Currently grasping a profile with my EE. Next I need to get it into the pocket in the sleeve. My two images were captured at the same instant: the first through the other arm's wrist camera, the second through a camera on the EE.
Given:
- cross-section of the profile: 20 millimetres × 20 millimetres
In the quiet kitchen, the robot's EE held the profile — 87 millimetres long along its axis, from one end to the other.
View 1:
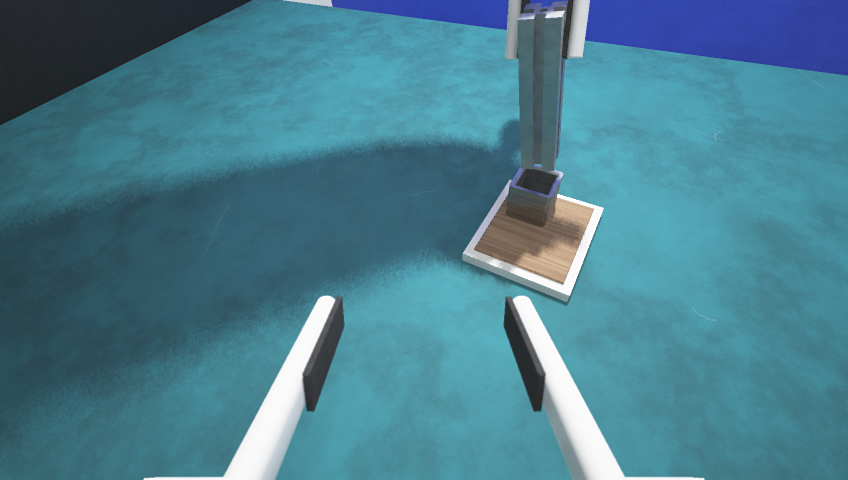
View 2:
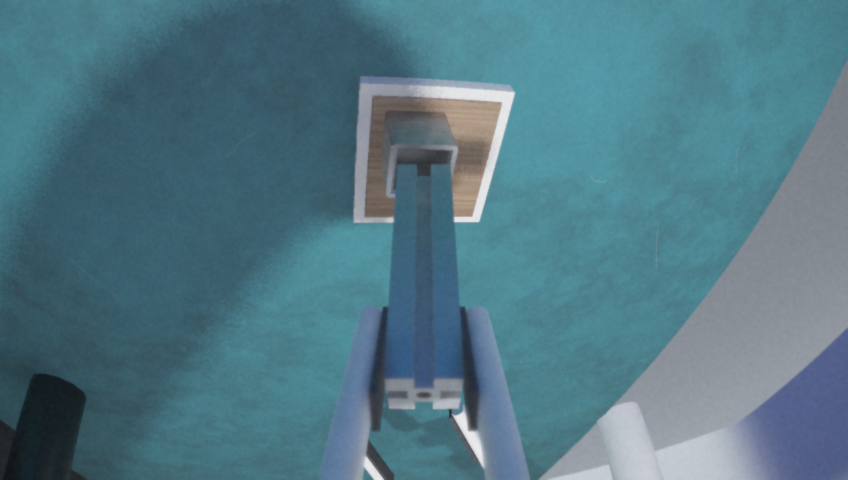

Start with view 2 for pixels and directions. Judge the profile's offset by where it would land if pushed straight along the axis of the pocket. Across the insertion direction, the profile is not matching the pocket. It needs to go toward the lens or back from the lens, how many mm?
Back from the lens, 3.7 mm.
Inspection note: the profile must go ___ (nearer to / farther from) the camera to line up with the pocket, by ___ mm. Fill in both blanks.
Farther from, 3.7 mm
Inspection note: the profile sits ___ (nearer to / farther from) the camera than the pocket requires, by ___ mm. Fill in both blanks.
Nearer to, 3.7 mm
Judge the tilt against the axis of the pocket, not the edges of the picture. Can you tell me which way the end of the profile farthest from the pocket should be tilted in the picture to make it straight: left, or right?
Right
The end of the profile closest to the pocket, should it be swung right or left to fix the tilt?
It should be swung left.
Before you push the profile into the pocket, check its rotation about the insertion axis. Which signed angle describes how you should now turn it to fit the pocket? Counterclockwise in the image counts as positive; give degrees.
-8°
